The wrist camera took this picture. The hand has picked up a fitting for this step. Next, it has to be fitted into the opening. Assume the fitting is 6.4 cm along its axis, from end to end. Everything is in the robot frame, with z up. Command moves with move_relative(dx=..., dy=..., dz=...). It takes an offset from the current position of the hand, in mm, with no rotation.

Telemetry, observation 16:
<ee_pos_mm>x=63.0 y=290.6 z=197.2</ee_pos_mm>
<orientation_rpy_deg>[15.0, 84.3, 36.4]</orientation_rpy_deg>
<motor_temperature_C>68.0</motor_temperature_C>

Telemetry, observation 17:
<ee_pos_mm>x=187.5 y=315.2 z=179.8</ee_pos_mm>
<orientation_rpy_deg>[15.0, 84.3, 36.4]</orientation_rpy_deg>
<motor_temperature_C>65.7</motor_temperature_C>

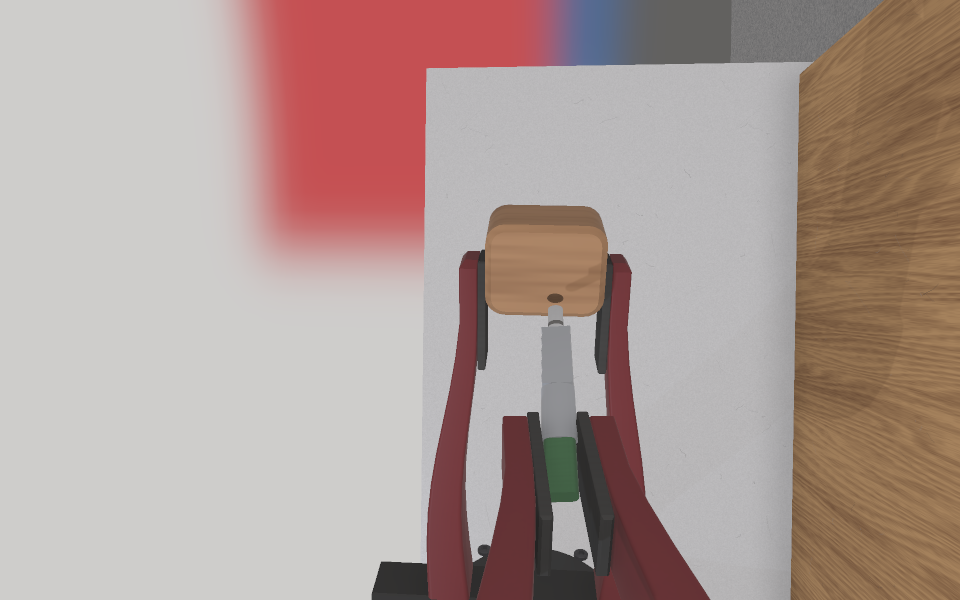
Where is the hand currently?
x=187.5 y=315.2 z=179.8

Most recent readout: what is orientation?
[15.0, 84.3, 36.4]

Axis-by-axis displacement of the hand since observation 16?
x=124.5 y=24.6 z=-17.4
